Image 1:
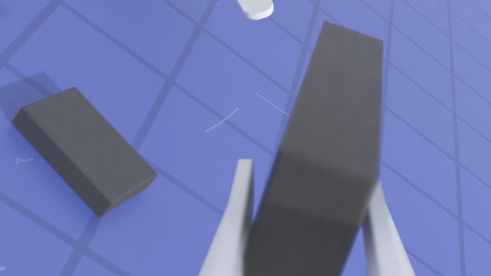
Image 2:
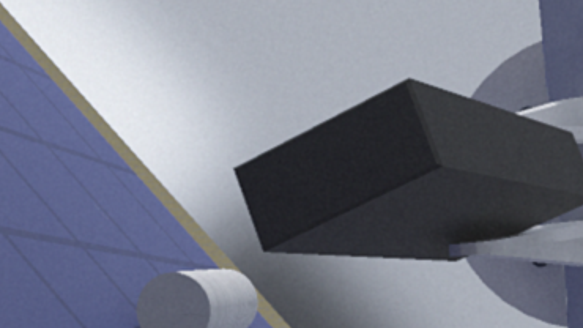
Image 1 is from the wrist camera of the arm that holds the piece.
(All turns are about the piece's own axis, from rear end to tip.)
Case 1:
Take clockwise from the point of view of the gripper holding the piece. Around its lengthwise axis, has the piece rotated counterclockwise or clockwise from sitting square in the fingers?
Clockwise
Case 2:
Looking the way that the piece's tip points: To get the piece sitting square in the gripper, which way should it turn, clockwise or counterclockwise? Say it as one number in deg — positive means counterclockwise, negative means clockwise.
18
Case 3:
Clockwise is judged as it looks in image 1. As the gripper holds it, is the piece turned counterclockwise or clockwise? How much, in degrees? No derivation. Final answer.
Clockwise, 18°
